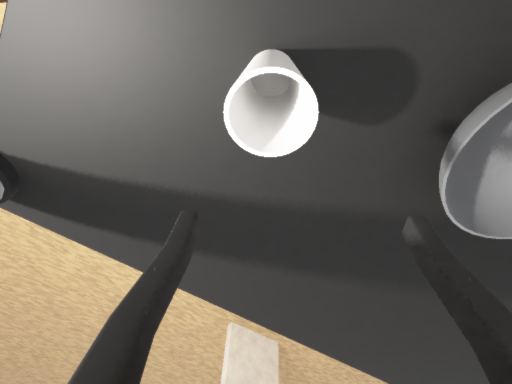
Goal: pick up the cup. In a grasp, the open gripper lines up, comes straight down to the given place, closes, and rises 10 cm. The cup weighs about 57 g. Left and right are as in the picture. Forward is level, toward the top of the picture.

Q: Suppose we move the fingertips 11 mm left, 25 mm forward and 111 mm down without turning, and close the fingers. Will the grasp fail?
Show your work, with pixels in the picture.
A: Open fingertips: (209, 94) and (346, 95)
Their height above the table: 74 mm
Way in: clear.
The fingers overlap it by 22 mm from their tips.
Width at the pads: 65 mm
Once gripped, the pads press on it about 10° from head-on.
Weight: about 57 g
Center of mass: (270, 92), 8 mm horizontally from the middle of where it's gripped
The pads can hold that.
Answer: No
